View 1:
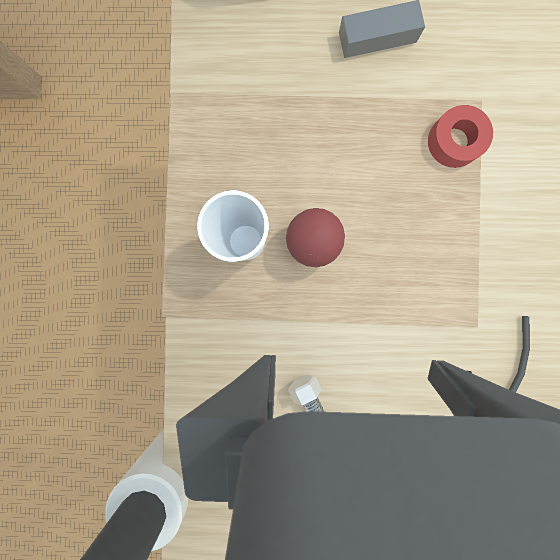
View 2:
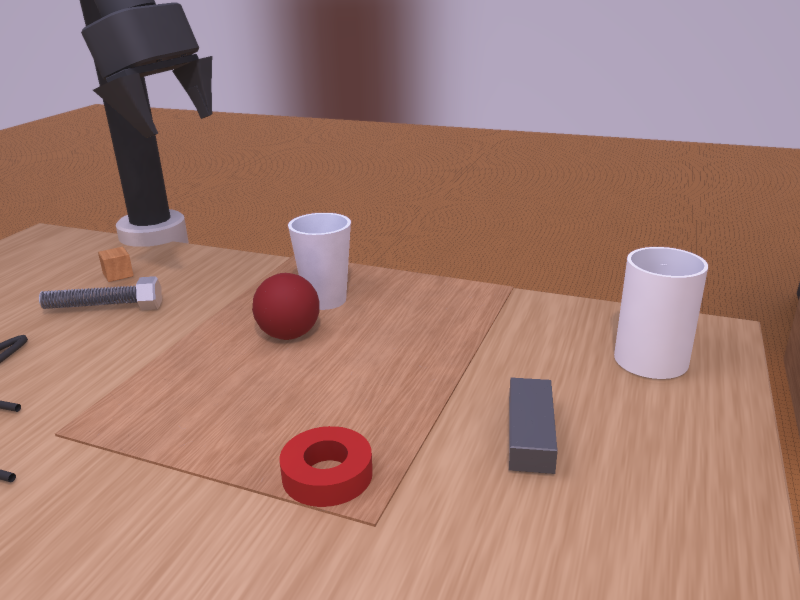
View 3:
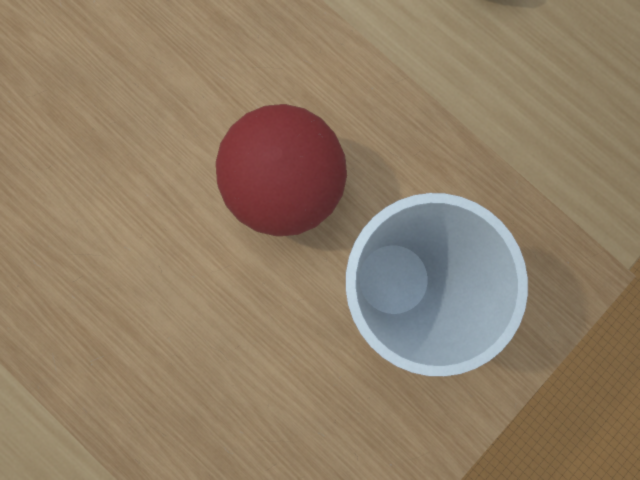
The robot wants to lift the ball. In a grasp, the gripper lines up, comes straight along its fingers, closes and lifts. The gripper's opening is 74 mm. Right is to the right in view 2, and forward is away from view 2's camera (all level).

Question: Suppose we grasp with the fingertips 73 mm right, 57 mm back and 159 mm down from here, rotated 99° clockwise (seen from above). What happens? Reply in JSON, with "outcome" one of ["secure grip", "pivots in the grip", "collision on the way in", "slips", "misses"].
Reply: {"outcome": "slips"}
